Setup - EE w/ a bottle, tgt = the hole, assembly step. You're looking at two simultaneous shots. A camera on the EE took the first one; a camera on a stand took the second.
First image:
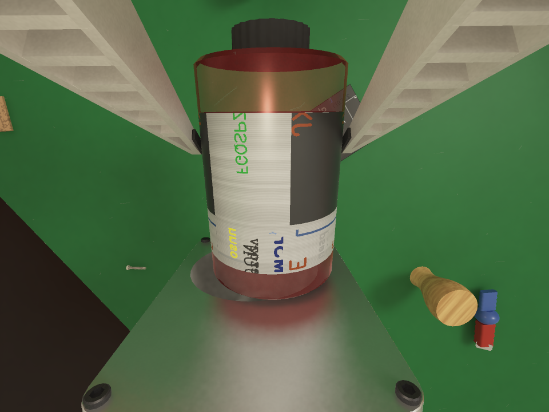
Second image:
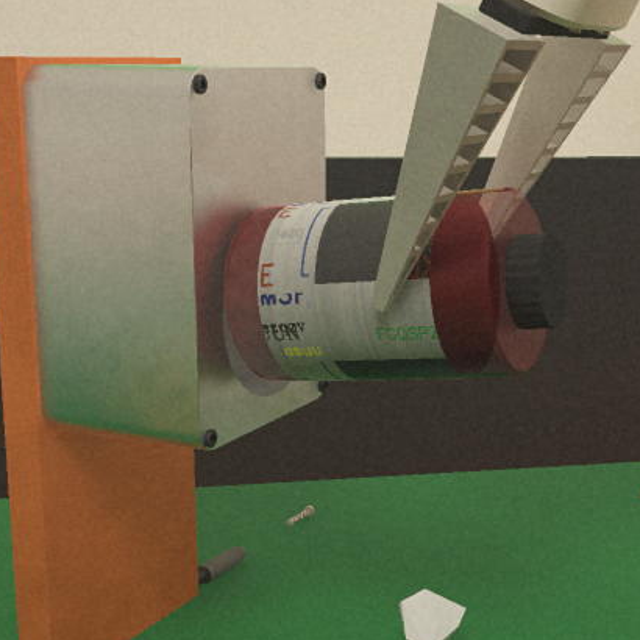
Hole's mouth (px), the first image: [255, 265]
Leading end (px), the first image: [272, 262]
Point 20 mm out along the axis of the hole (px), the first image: [254, 233]
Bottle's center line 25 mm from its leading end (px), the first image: [272, 222]
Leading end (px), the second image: [268, 294]
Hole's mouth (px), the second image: [273, 302]
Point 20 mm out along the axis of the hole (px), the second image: [319, 306]
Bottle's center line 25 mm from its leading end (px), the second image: [327, 291]
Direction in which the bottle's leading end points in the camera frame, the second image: [-0.92, 0.02, 0.39]
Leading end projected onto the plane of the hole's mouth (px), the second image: [259, 293]
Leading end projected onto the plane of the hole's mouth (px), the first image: [272, 269]
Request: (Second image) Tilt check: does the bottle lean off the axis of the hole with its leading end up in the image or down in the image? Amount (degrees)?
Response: Down, 7°
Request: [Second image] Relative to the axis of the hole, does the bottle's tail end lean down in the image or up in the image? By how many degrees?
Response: Up, 7°
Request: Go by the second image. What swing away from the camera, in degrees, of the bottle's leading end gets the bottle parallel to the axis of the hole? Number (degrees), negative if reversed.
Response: -2
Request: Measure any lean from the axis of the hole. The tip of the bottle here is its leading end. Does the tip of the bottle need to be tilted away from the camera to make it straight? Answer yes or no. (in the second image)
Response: no
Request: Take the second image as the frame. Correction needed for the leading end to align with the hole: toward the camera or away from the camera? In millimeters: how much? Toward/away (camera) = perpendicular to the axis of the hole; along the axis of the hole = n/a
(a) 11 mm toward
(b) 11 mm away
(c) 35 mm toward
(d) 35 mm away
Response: b
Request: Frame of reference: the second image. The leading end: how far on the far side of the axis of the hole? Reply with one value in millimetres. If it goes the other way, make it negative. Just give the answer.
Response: -11
